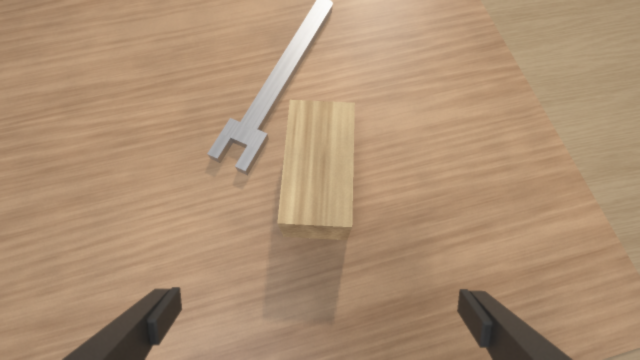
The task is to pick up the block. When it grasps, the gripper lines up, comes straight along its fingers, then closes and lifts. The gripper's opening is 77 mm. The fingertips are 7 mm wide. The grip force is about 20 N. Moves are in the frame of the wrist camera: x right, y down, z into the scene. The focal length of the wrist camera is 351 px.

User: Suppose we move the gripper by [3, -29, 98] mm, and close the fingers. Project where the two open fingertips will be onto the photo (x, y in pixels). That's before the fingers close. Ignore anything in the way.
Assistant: [257, 186] and [394, 187]

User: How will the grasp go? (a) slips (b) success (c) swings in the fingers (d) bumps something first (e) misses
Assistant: e

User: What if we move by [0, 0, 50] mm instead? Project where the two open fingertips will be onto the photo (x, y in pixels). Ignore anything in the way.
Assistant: [228, 258] and [411, 259]

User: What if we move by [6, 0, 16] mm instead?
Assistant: [221, 281] and [457, 282]

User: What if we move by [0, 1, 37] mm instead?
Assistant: [219, 268] and [419, 270]

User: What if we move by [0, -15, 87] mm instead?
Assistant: [246, 214] and [393, 215]

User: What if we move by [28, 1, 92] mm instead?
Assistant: [301, 242] and [443, 243]
